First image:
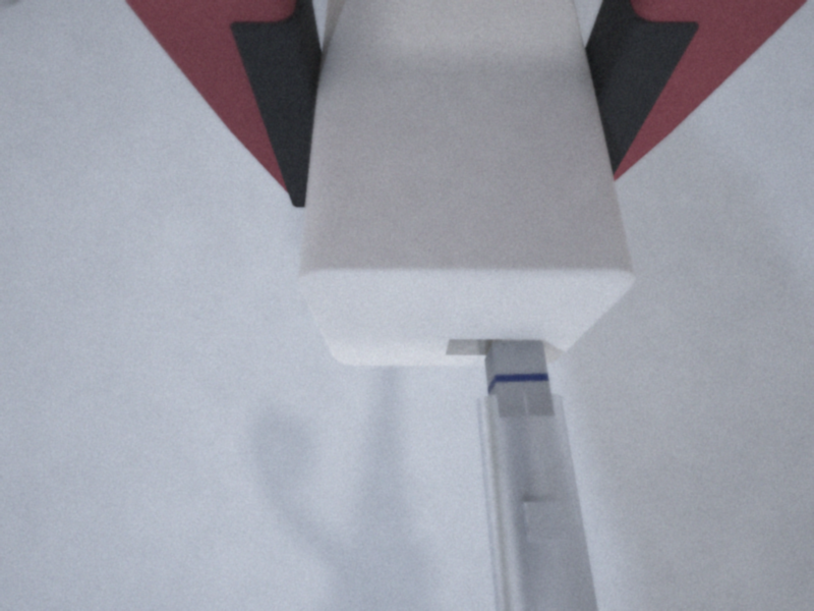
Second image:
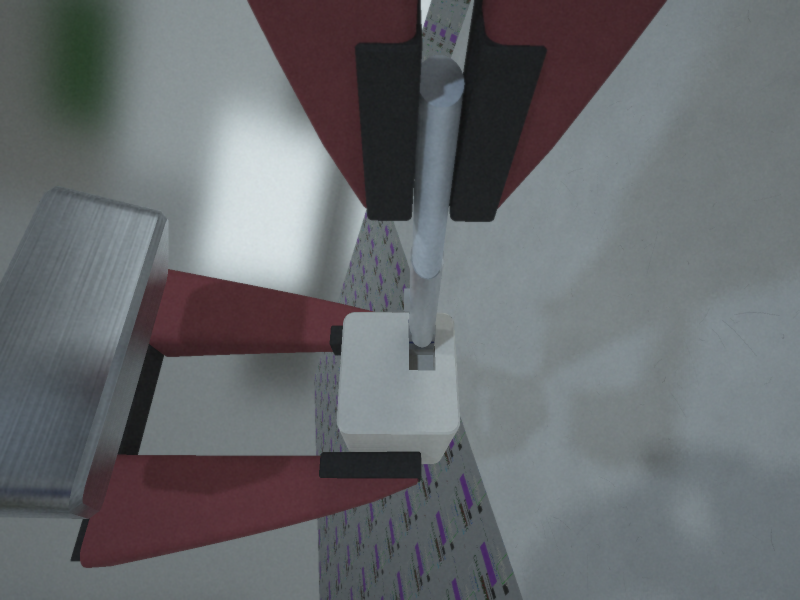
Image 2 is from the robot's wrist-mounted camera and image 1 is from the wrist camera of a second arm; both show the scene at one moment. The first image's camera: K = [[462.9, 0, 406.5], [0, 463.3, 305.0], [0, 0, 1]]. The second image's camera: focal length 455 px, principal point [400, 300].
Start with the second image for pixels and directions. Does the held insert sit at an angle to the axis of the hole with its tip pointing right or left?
Right

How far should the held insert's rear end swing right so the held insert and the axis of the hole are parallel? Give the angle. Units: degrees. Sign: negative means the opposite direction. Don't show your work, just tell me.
+2

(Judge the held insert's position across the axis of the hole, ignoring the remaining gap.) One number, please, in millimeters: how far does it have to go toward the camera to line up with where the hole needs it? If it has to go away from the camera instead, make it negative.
+5 mm

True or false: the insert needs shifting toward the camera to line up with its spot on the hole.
True

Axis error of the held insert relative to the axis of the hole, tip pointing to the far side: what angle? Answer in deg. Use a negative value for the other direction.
-1

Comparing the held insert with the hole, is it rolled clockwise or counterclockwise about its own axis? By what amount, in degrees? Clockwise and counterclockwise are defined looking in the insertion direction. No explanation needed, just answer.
0°

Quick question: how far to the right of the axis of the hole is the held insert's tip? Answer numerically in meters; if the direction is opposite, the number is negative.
-0.001
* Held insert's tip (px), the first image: [512, 349]
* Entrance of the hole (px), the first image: [472, 347]
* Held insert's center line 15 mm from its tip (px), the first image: [526, 460]
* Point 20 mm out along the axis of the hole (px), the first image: [481, 501]
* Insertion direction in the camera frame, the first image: [0.00, -0.92, 0.40]
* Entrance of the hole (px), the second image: [422, 357]
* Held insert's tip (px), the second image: [420, 338]
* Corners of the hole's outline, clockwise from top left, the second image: [408, 345], [434, 345], [435, 370], [409, 370]
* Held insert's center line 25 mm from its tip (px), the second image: [424, 293]
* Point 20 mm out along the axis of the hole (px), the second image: [427, 327]
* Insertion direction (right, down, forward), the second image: [-0.02, 0.47, 0.88]
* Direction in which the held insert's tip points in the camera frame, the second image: [0.01, 0.50, 0.87]
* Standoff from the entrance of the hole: 0.000 m
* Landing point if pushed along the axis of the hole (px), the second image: [420, 339]
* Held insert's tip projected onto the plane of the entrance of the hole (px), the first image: [511, 347]

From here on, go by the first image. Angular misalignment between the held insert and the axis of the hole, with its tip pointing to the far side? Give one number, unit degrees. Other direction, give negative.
+1
